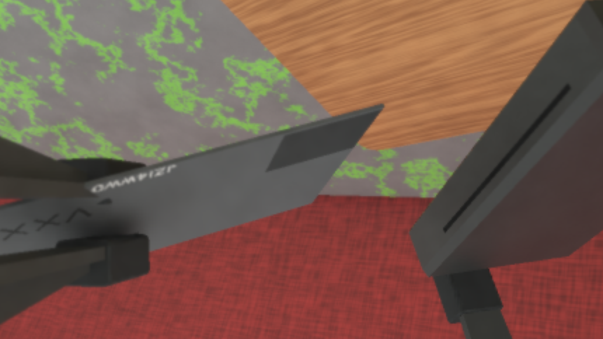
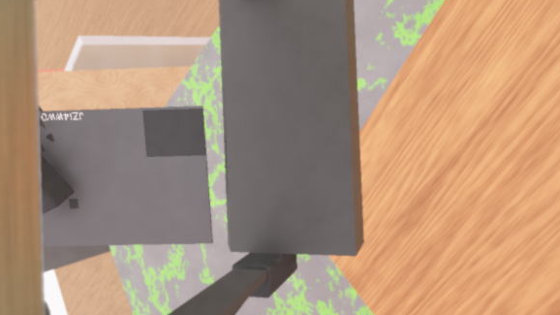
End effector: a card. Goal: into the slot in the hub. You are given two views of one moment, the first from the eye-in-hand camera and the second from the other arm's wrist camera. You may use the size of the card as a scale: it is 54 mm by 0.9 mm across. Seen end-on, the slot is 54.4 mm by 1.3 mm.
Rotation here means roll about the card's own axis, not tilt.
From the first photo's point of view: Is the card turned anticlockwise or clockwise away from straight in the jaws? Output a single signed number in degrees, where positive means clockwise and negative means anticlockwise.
-22.4
